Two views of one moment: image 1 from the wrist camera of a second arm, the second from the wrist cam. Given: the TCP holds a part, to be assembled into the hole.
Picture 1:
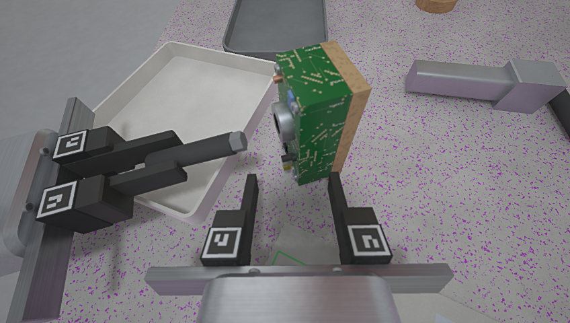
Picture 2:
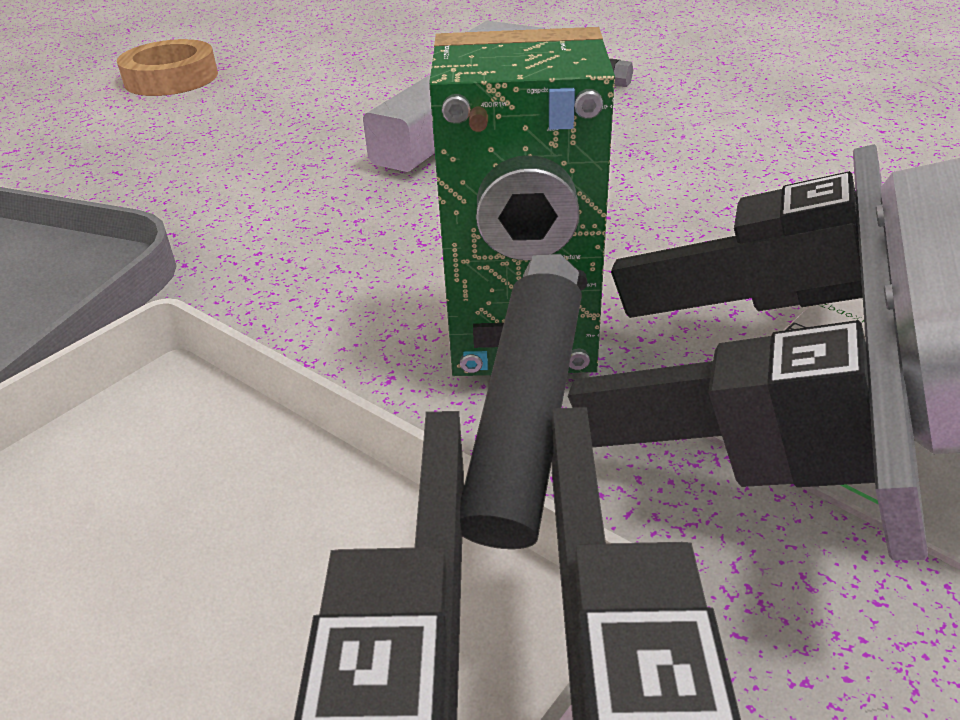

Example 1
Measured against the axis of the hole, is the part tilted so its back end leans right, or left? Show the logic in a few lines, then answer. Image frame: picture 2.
Tip at (551, 271)
50 mm back along its center line: (507, 477)
If it were straight, that would be at (570, 436)
The difference has a component of 67.6 px left
At about 5.94 px/mm, that's 67.6 / 5.94 = 11.4 mm
Its back end leans asin(11.4 / 50) = 13° that way, so its tip points right
Answer: left
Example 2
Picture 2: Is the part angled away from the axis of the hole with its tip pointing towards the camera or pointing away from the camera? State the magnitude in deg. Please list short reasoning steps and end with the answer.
Tip at (551, 271)
50 mm back along its center line: (507, 477)
If it were straight, that would be at (570, 436)
The difference has a component of 46.5 px away from the camera
At about 4.23 px/mm, that's 46.5 / 4.23 = 11.0 mm
Its back end leans asin(11.0 / 50) = 13° that way, so its tip points towards the camera
Answer: 13 degrees towards
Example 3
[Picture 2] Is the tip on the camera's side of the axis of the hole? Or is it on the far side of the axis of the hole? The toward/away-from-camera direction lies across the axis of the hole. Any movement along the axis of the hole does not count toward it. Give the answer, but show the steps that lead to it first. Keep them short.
Picture 2: tip at (551, 271), hole at (527, 217)
Picture 1: tip at (243, 140), hole at (276, 123)
Let g be the gap along the axis, d the offset away from picture 2's camera, and s the offset to the right in picture 2
s ≈ 3.9 mm
In picture 2 it looks 11.6 mm out along the axis: 0.48 g + 0.88 d - 0.02 s = 11.6
In picture 1 it looks 20.2 mm out along the axis: 0.99 g + 0.09 d - 0.09 s = 20.2
Solving: g = 20.6 mm, d = 2.0 mm
Answer: far side
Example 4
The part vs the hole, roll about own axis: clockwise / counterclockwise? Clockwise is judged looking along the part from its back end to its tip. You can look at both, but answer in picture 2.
counterclockwise
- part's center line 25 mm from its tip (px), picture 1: (204, 150)
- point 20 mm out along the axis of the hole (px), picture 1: (242, 132)
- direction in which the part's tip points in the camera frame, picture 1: [0.96, -0.22, -0.20]
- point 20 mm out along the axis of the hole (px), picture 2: (531, 263)
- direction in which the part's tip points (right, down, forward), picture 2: [0.20, -0.78, 0.58]
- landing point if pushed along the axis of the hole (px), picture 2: (545, 223)
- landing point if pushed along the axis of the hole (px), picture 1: (278, 130)
